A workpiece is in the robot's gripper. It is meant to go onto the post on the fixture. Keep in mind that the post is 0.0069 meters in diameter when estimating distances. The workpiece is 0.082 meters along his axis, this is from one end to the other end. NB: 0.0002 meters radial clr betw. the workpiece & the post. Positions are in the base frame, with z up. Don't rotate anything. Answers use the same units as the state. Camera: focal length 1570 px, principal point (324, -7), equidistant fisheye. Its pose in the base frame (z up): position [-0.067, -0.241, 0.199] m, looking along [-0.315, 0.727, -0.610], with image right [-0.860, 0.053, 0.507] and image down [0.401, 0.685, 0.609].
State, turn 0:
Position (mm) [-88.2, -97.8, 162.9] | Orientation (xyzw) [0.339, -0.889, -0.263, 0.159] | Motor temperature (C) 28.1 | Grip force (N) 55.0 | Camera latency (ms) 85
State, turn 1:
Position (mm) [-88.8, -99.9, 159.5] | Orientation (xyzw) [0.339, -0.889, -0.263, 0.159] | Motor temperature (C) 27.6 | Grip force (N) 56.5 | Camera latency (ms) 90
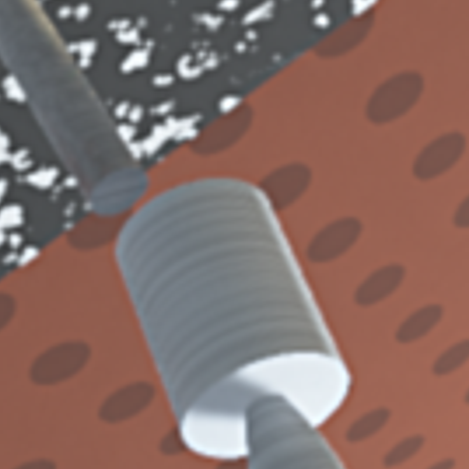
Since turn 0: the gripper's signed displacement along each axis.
[-0.6, -2.1, -3.4]
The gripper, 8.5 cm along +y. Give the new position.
[-88.8, -14.9, 159.5]
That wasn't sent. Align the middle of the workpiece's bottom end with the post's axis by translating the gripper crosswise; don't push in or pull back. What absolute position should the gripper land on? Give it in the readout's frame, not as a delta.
[-82.3, -110.2, 159.5]
